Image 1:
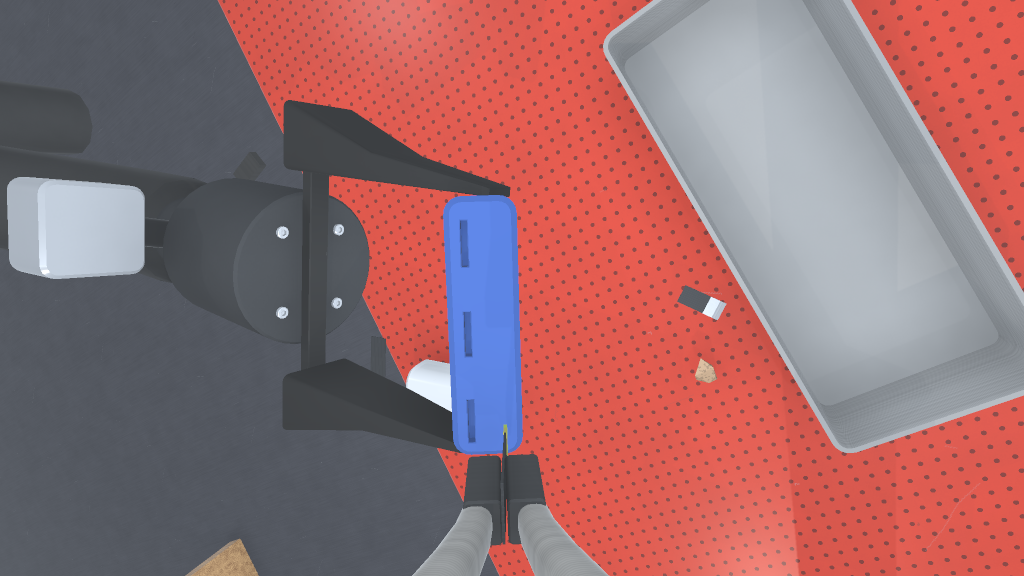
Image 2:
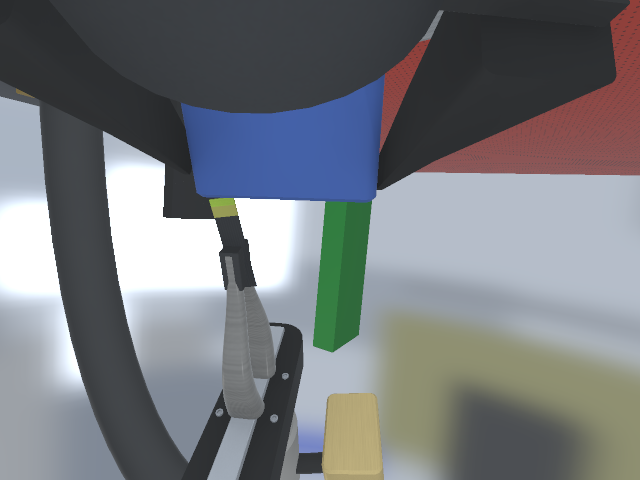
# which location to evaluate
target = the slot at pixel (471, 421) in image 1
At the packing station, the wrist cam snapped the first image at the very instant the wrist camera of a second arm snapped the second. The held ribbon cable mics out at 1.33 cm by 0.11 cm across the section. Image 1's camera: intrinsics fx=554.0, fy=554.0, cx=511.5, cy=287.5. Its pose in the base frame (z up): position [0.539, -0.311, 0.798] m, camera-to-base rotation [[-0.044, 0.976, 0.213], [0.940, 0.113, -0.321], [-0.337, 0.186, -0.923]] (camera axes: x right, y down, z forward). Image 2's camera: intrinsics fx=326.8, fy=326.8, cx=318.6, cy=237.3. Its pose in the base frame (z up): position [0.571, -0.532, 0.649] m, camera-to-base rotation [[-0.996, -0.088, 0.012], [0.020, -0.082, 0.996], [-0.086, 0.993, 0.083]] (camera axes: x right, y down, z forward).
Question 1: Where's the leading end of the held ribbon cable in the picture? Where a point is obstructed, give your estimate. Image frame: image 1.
(506, 445)
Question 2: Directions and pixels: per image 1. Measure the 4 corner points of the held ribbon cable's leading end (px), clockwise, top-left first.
(503, 424), (507, 424), (508, 466), (505, 466)
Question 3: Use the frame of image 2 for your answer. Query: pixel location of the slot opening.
(223, 194)
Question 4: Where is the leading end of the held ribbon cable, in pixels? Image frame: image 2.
(221, 198)
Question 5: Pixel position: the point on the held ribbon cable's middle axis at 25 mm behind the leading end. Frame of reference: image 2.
(233, 242)
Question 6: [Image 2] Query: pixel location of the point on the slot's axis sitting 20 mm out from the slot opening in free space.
(228, 232)
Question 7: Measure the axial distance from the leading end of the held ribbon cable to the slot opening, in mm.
6 mm
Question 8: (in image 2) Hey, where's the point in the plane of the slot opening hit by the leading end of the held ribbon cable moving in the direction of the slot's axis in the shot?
(219, 187)
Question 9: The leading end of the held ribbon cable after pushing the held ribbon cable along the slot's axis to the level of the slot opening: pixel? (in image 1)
(505, 438)
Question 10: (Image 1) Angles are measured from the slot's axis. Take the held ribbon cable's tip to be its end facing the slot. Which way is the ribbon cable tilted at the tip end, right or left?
Right
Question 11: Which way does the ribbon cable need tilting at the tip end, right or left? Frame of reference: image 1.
Left
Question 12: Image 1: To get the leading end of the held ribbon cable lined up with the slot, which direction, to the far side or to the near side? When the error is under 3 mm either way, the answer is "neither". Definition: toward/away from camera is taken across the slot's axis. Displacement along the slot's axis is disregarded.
near side
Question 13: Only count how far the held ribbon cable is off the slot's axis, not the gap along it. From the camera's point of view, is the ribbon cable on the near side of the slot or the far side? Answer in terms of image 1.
The far side.
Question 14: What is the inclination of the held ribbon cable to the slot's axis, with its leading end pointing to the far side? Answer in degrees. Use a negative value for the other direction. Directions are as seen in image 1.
8
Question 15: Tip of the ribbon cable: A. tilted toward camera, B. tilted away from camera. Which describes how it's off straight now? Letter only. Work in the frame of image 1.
B
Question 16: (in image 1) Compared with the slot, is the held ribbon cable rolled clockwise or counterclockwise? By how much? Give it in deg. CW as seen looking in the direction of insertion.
0°
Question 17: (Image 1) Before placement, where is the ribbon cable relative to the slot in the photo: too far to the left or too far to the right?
It's too far to the right.
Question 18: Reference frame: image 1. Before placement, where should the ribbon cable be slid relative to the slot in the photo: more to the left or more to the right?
It should be slid more to the left.
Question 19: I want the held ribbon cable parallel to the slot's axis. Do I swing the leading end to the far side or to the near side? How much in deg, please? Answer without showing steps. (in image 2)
near side, 5°
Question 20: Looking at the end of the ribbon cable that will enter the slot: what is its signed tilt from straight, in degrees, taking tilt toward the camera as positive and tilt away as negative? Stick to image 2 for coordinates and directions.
-5°
